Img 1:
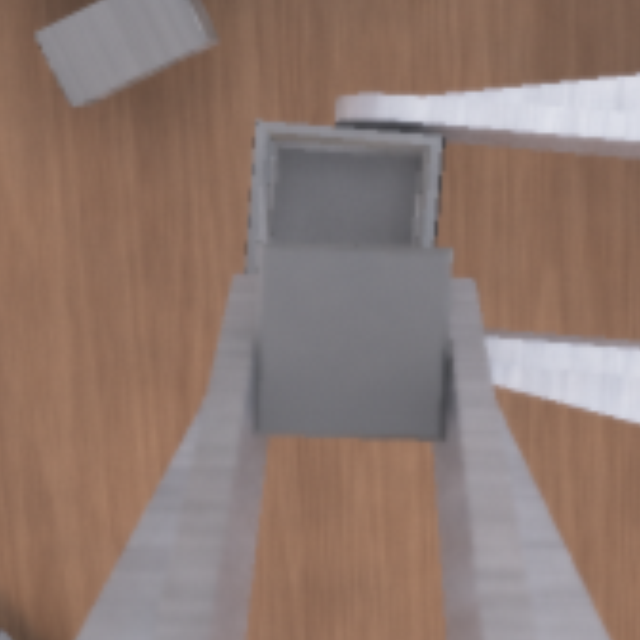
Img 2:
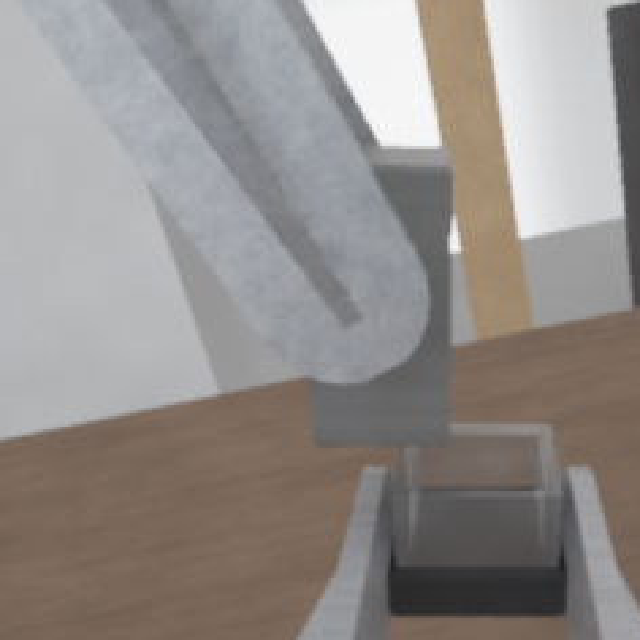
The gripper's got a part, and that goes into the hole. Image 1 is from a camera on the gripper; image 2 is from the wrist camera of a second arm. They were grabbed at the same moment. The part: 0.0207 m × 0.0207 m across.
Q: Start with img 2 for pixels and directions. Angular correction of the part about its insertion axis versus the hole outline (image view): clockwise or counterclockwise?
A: clockwise

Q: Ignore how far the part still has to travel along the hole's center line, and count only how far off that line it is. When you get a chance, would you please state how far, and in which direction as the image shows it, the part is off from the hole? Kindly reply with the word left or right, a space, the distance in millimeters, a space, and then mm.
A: left 15.1 mm

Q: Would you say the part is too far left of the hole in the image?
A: Yes

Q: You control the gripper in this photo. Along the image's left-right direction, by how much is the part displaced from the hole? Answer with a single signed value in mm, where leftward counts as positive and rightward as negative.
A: +15.1 mm

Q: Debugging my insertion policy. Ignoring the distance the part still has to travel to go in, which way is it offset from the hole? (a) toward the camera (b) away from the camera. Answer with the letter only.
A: a
